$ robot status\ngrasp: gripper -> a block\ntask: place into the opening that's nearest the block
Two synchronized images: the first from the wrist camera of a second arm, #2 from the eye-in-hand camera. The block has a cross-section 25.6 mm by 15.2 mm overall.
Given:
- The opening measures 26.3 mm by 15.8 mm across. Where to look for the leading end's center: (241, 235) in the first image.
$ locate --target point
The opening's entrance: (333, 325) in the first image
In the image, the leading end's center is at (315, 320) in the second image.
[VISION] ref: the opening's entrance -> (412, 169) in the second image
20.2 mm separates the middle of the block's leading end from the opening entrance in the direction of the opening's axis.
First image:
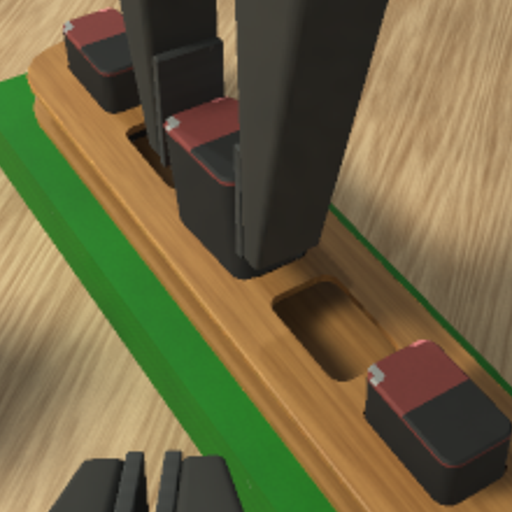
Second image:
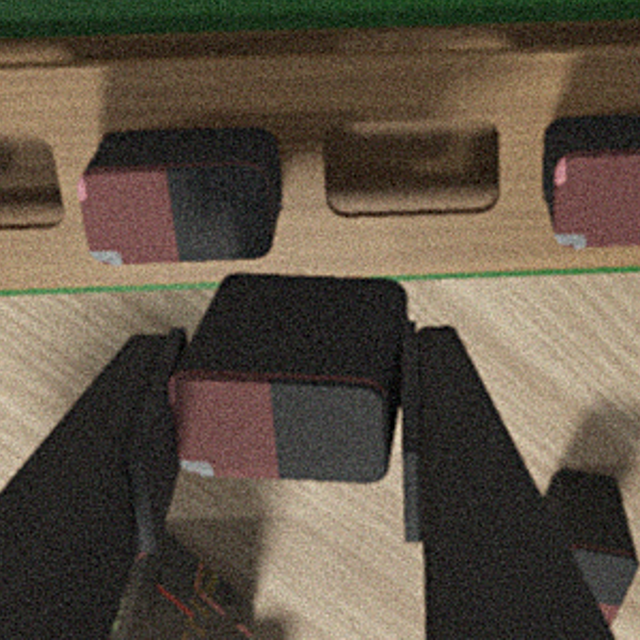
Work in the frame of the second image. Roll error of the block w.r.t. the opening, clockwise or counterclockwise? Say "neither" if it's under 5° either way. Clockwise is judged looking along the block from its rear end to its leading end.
neither
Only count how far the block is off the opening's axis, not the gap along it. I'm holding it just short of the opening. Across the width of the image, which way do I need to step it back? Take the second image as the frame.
To the right.
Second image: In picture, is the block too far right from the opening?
No
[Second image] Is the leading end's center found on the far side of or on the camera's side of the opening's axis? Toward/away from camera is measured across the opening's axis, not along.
far side
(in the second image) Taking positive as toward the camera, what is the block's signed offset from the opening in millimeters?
-13.3 mm
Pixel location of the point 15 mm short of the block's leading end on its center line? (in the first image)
(233, 169)
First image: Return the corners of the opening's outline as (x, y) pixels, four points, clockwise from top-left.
(264, 300), (330, 270), (405, 351), (337, 387)
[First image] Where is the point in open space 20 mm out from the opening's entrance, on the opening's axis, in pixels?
(334, 254)
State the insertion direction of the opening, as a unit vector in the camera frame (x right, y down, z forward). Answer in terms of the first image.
[-0.01, 0.72, 0.69]
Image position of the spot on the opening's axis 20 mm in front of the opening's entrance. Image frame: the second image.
(413, 239)
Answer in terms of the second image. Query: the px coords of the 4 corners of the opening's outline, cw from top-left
(319, 124), (500, 118), (500, 213), (327, 219)
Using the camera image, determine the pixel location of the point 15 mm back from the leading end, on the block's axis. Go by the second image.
(291, 392)
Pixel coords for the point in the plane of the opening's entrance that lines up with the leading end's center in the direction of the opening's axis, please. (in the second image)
(325, 242)
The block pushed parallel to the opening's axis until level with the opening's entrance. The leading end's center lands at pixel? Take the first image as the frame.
(245, 307)
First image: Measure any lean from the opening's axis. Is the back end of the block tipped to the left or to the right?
left
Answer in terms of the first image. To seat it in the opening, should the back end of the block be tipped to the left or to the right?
right
